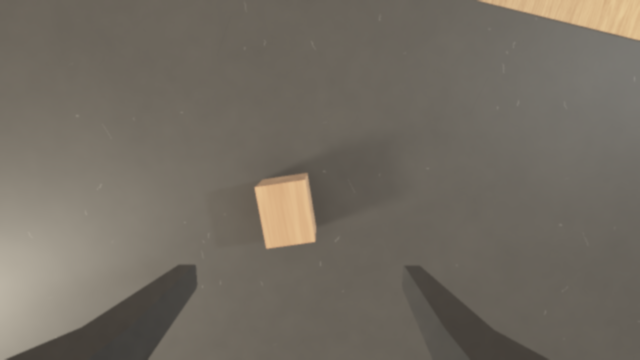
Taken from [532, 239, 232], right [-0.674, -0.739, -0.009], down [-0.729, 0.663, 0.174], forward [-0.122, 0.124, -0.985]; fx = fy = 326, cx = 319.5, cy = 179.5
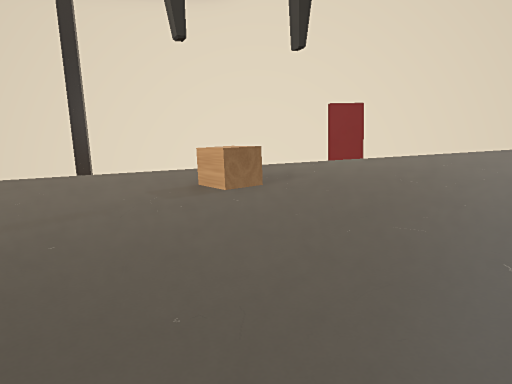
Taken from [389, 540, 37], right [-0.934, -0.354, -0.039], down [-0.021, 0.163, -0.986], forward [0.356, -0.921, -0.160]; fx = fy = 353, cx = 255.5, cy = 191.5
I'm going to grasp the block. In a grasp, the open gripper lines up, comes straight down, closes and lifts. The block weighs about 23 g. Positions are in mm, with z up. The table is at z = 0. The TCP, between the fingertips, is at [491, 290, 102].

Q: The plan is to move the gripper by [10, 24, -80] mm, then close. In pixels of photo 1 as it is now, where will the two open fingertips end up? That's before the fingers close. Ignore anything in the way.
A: [207, 231] and [337, 232]

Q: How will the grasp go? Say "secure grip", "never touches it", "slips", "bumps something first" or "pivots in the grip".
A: secure grip
